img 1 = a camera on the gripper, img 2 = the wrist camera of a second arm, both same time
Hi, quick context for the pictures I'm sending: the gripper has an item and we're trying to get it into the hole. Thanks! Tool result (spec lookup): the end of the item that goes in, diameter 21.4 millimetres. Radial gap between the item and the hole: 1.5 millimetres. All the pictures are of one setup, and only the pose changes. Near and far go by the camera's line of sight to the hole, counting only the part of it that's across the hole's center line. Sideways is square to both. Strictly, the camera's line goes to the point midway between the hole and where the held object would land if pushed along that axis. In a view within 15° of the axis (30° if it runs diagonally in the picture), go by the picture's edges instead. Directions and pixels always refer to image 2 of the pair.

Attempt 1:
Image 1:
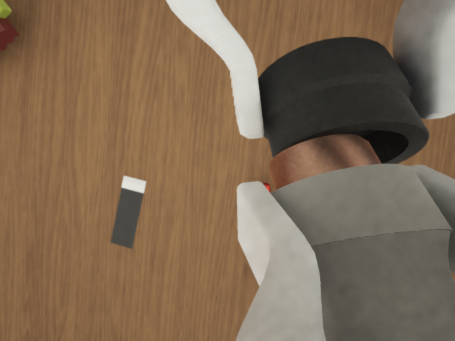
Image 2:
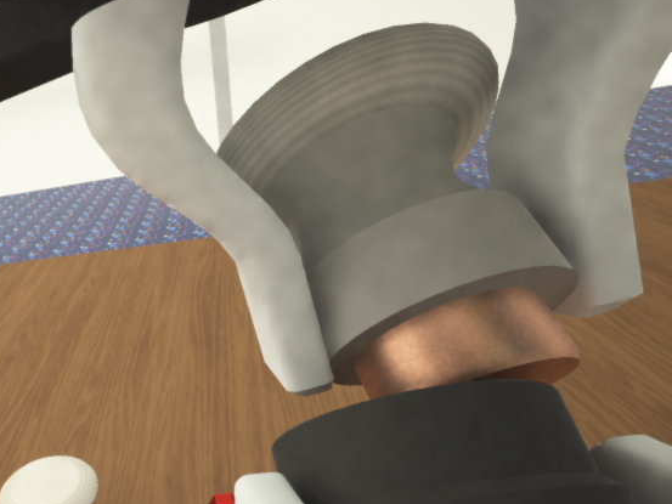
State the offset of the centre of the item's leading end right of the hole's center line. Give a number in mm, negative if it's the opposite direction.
8.8
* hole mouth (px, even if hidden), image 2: (400, 425)
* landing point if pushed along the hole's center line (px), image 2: (481, 408)

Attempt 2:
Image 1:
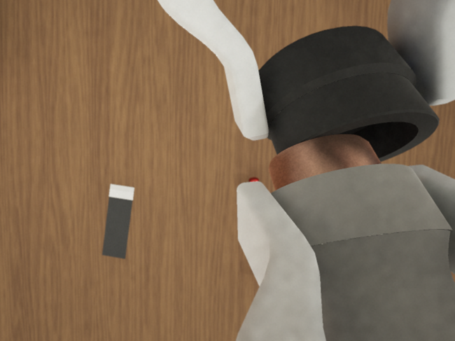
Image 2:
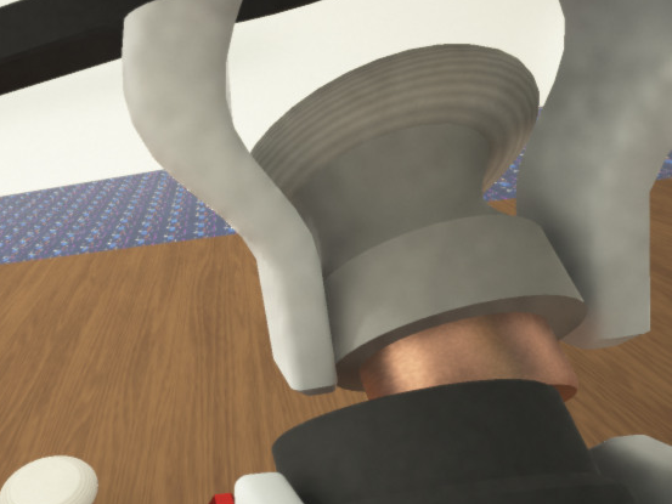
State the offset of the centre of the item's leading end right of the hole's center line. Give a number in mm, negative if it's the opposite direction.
7.9
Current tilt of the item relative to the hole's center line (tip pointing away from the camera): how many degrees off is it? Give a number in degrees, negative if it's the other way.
0
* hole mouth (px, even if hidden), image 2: (400, 425)
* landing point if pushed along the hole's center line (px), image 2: (474, 415)

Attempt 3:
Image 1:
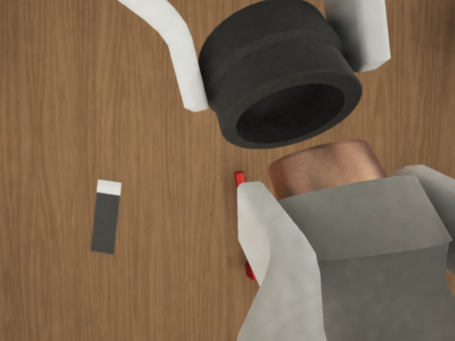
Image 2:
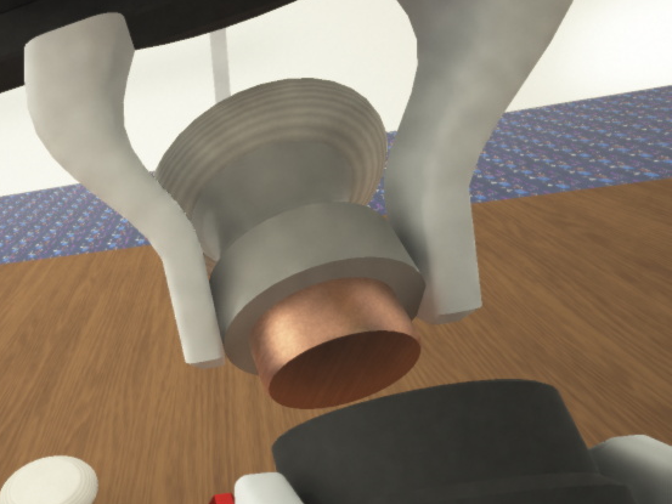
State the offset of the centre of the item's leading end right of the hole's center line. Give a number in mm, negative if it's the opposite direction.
-4.6
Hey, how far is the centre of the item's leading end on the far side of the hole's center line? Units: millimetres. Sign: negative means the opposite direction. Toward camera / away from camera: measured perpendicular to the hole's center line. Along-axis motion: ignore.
2.3
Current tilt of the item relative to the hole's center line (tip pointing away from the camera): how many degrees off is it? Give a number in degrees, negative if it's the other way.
-8
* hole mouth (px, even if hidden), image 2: (400, 425)
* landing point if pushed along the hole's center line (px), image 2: (362, 437)

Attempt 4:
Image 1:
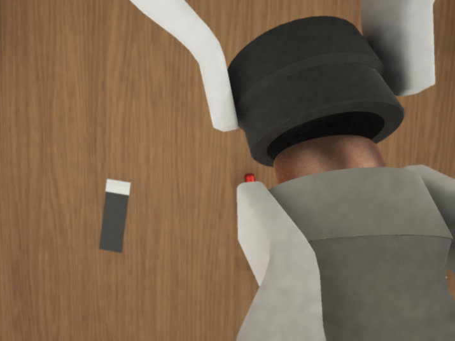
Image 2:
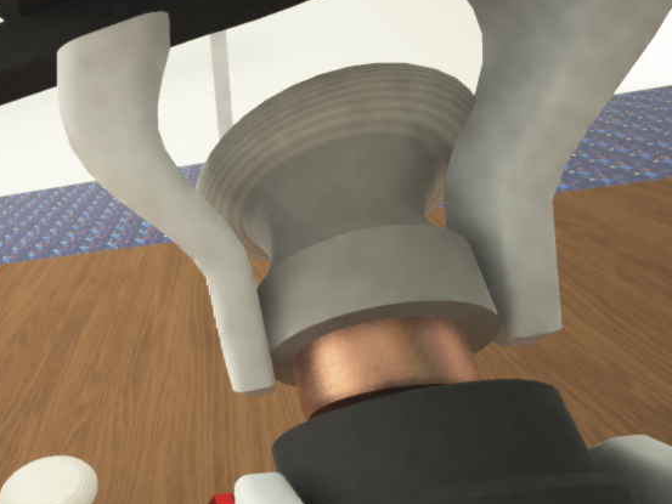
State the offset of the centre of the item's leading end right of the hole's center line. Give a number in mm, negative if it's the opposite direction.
-0.5
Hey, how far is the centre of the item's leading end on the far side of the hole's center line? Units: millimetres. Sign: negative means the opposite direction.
2.3
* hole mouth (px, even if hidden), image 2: (400, 425)
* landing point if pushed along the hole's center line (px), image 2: (396, 430)

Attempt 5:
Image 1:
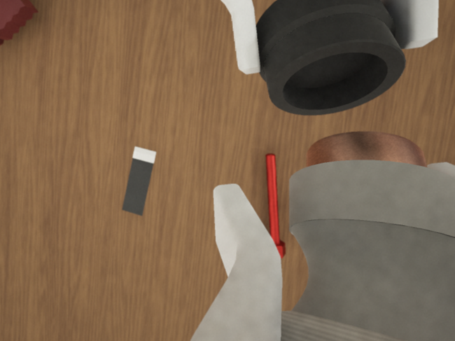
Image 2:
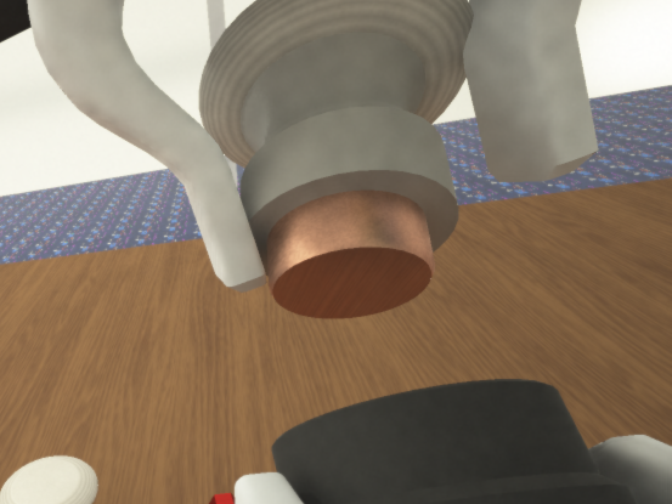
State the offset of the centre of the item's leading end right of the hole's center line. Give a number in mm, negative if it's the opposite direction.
-0.3
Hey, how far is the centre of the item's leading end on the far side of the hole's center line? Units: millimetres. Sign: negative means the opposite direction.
-0.3
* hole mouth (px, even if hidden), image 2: (400, 425)
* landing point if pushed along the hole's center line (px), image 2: (397, 425)

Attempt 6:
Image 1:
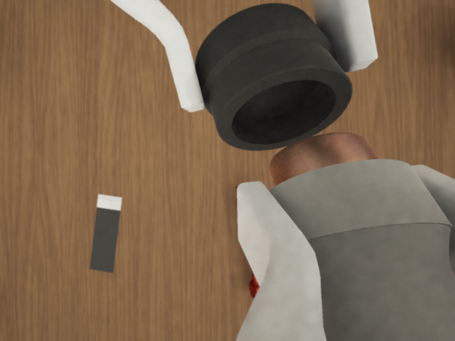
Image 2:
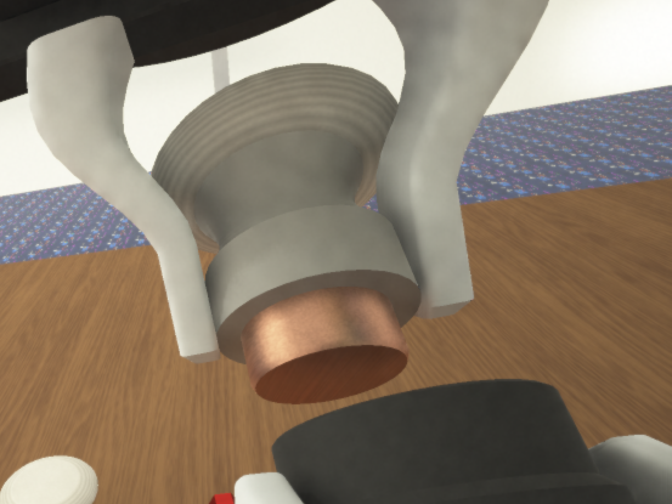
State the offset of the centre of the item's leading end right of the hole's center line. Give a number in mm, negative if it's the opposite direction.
-6.5
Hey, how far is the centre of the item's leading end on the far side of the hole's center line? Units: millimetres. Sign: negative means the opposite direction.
3.1
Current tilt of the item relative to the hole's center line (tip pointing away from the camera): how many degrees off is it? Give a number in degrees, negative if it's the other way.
-3
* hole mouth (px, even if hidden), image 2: (400, 425)
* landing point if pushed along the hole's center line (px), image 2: (348, 441)
